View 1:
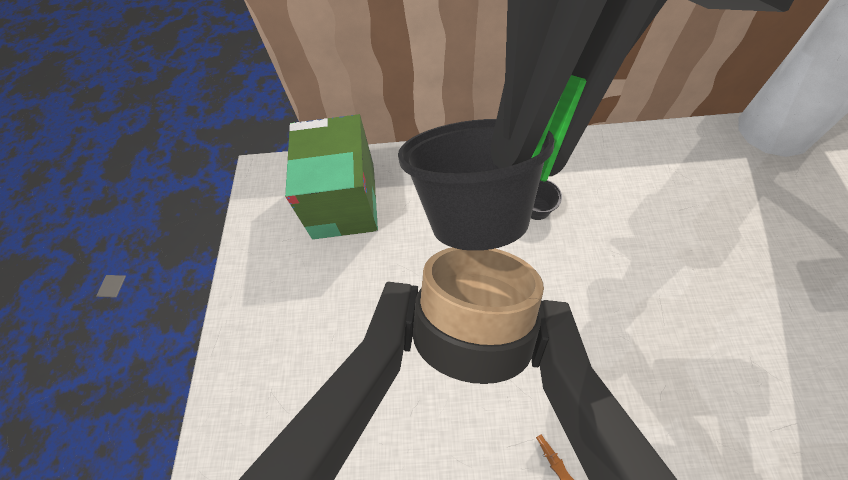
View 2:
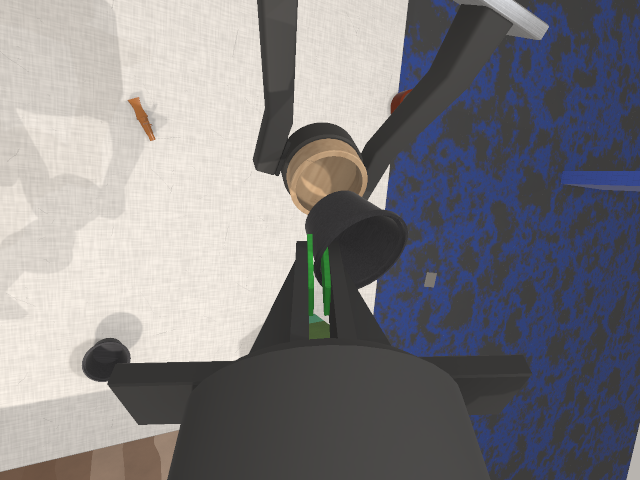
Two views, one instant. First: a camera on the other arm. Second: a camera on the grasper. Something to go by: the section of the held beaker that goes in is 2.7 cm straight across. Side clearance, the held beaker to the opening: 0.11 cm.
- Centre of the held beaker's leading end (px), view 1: (479, 223)
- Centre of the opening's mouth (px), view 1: (483, 274)
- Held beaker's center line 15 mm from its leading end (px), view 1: (476, 174)
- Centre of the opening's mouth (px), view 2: (329, 187)
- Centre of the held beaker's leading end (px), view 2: (334, 218)
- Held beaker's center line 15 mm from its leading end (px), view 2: (352, 240)
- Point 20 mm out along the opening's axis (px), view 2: (341, 215)
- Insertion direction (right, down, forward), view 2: [-0.21, -0.66, 0.72]
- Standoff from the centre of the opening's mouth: 12.6 mm
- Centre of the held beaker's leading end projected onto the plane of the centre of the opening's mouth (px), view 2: (328, 200)
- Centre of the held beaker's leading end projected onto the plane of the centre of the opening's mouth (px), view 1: (474, 261)
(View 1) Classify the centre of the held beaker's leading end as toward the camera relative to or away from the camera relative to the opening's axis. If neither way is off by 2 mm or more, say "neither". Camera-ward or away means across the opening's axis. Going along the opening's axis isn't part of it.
Away
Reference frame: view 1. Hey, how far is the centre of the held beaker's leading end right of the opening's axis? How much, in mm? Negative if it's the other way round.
-3.2
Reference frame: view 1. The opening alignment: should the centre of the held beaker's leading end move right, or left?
Right
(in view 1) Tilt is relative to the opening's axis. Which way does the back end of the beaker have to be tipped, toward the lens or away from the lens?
Away from the lens
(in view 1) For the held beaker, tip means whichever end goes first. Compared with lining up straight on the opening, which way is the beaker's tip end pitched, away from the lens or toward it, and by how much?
Away from the lens, 6°
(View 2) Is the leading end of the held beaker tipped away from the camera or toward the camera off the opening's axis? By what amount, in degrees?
5 degrees toward
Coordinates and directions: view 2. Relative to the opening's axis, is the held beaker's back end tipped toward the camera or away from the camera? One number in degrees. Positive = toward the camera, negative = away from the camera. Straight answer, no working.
-5
